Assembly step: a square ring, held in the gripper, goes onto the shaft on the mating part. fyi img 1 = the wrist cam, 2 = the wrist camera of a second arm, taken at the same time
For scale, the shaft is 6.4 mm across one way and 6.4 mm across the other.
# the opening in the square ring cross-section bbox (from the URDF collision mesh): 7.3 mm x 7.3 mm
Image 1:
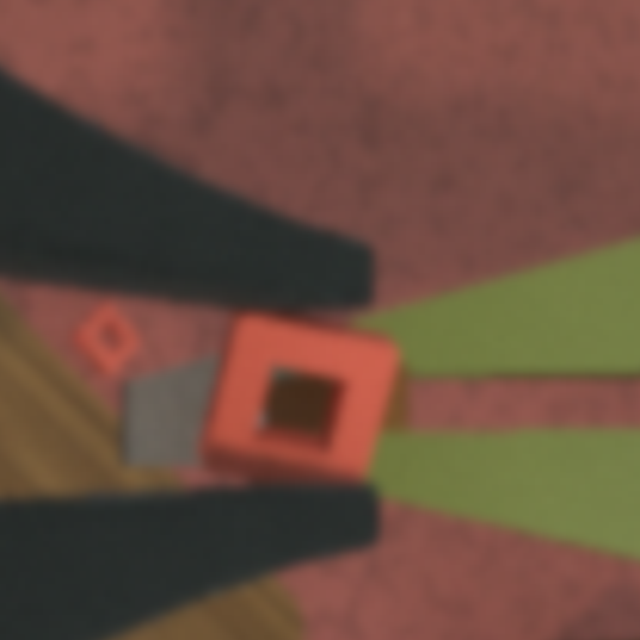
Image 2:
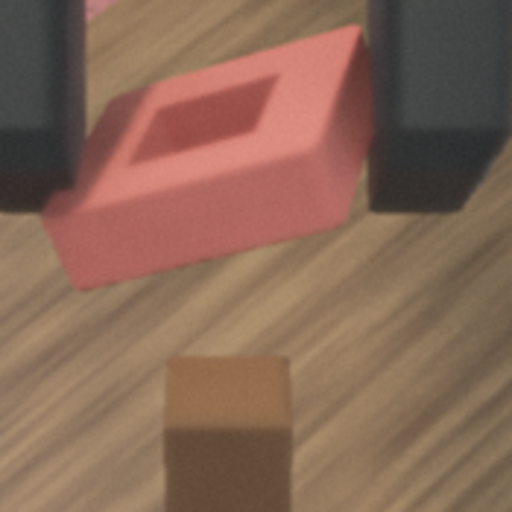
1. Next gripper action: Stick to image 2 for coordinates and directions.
Tilt the square ring's back end 21° to the right and 4° nearer to the camera, pivoting on its leading end. Roll it 12° anticlockwise, as seen from its back end. Shift the square ring 10.0 mm nearer to the camera. Then push it straight on.

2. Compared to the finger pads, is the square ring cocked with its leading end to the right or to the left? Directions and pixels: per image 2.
Right

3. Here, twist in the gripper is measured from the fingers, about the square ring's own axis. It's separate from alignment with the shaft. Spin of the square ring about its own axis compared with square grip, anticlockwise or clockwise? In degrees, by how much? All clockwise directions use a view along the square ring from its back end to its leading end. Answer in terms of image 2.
Clockwise, 12°

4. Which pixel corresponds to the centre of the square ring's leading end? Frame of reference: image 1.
(293, 393)

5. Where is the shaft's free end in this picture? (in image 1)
(380, 397)

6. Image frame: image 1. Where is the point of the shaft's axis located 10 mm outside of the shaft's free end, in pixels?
(409, 394)

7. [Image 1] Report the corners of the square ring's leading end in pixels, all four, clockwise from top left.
(234, 299), (391, 333), (349, 482), (195, 453)

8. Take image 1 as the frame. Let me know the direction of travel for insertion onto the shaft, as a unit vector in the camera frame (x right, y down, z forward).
[-0.31, 0.00, 0.95]

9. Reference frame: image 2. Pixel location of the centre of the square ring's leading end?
(234, 193)

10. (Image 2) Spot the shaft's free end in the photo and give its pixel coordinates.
(228, 384)

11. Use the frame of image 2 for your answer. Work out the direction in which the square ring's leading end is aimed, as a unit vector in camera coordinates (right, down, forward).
[0.36, 0.76, 0.54]

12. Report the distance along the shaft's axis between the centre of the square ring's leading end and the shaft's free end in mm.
5.7 mm

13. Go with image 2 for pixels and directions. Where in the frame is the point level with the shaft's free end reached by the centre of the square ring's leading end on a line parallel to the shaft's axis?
(234, 286)

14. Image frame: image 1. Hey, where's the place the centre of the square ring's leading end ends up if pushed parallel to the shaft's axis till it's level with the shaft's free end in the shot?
(280, 395)

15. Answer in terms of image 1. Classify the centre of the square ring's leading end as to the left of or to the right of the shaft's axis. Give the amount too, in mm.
Left, 10.0 mm

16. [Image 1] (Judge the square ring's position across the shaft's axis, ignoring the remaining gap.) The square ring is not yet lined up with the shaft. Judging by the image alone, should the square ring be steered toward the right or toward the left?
Toward the right

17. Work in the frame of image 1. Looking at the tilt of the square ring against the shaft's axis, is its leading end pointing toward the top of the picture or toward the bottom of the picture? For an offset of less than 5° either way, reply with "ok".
Up

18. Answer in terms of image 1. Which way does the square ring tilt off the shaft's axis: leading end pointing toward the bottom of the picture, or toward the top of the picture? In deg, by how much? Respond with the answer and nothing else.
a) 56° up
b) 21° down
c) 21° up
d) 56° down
c
